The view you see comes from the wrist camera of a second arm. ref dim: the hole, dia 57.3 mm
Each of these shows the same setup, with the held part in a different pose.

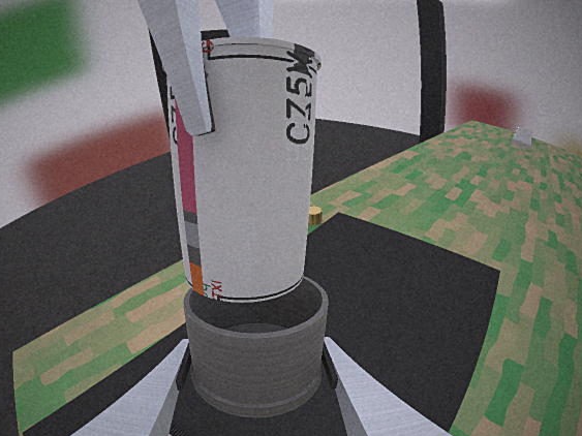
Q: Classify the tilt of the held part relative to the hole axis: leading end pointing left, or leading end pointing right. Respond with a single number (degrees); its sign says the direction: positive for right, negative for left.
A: 0
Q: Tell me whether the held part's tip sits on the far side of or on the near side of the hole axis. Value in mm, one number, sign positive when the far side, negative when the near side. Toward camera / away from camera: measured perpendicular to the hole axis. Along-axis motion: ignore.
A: 1.1
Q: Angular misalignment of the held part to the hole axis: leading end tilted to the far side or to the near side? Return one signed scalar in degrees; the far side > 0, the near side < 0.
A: 3
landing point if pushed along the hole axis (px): (244, 294)

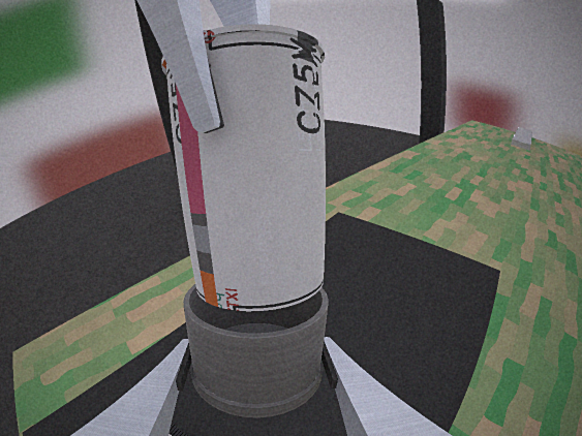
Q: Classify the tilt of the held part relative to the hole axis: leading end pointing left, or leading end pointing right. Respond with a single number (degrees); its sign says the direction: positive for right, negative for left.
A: 4
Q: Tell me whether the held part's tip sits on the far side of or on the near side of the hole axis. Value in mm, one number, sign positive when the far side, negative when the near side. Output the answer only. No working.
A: -8.7
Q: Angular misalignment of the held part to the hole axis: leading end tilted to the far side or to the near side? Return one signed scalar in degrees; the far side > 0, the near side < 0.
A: -2
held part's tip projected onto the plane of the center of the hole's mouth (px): (259, 304)

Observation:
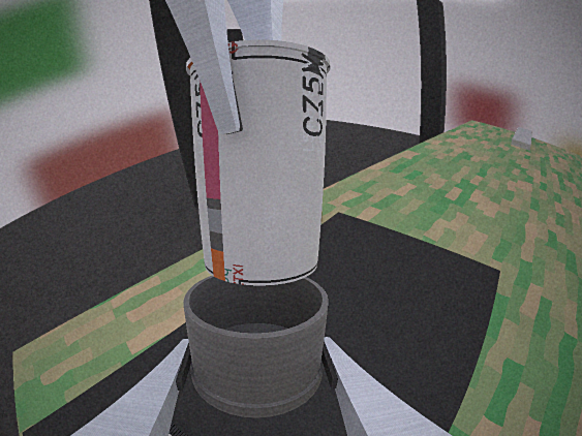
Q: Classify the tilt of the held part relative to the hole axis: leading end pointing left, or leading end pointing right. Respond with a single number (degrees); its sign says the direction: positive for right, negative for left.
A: 0
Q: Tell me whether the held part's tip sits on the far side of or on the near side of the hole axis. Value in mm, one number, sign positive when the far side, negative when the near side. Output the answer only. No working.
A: 7.5
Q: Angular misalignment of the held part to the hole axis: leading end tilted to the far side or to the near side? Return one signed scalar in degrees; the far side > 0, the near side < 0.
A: 0
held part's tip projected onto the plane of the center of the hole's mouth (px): (261, 287)

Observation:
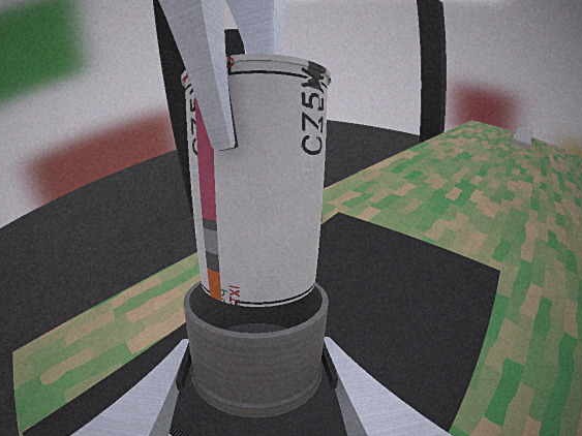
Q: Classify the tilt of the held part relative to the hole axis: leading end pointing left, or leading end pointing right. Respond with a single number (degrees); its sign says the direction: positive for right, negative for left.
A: 0
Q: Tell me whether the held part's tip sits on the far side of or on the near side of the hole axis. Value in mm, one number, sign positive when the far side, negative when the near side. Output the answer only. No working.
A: 3.5
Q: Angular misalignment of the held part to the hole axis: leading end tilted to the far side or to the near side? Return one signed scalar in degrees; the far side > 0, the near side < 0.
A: 0
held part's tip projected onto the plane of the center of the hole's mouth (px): (258, 291)

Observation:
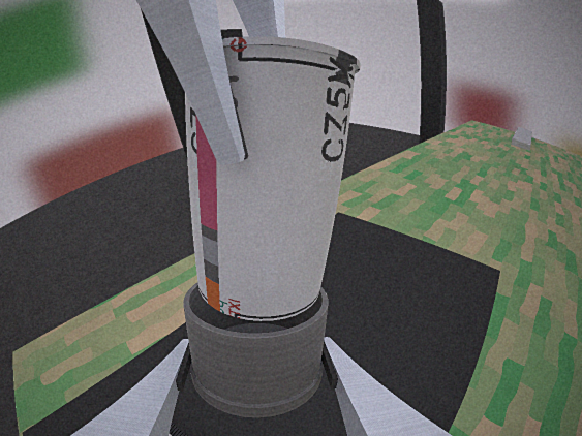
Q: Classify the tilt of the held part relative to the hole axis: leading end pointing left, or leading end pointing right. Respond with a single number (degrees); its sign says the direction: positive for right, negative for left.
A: -3
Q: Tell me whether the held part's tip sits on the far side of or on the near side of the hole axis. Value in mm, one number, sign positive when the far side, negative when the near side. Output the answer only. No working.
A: -4.5
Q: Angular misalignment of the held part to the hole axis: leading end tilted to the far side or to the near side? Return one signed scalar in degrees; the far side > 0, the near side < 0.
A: 8
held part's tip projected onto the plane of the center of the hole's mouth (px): (259, 299)

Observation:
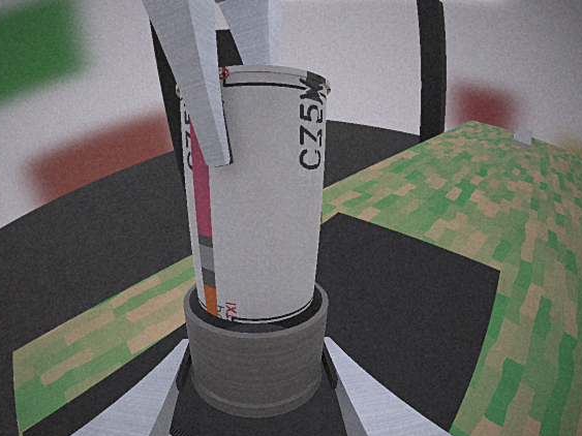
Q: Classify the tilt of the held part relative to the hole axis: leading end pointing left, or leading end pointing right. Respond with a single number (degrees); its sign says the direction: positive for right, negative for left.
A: 0
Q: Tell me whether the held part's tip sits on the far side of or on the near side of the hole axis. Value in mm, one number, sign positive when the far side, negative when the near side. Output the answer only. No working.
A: 0.0
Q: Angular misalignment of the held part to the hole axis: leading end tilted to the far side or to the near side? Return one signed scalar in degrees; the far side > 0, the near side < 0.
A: 0
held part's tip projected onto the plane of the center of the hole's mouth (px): (255, 294)
